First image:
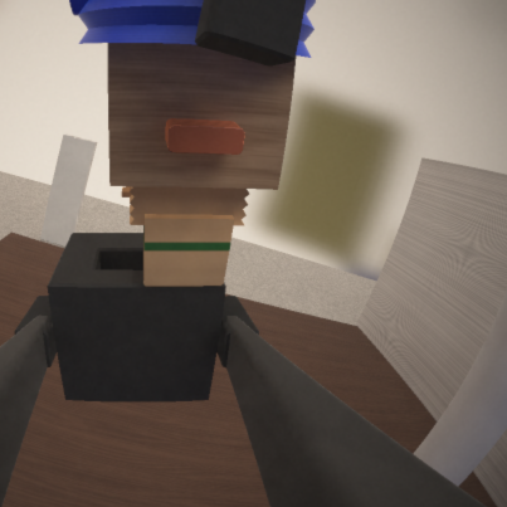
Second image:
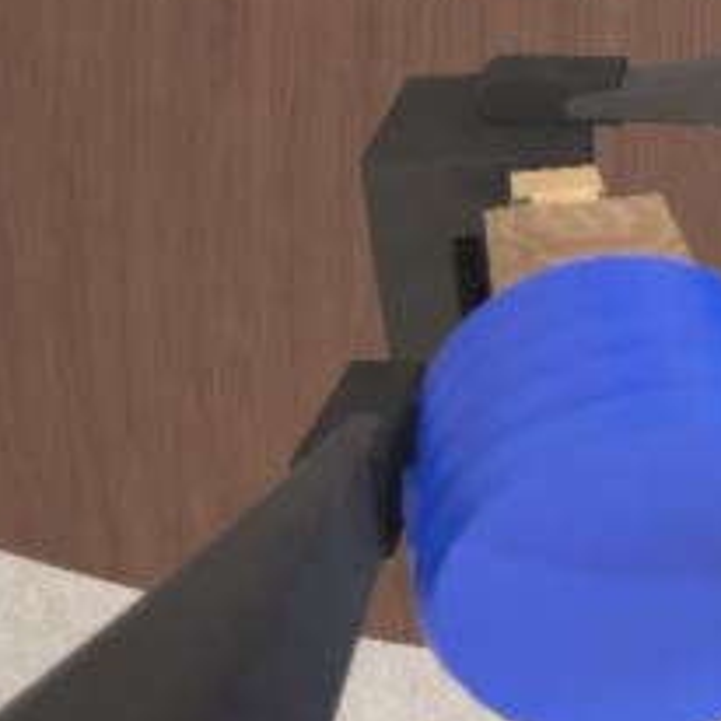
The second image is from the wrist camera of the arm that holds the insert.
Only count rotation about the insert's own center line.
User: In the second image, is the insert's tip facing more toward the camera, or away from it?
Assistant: away

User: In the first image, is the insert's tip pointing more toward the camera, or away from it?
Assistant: away

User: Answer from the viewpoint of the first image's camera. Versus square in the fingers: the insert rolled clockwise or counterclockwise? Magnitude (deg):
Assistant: 0°

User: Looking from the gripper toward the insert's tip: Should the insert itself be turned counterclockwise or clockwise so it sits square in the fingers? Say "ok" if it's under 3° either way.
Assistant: ok
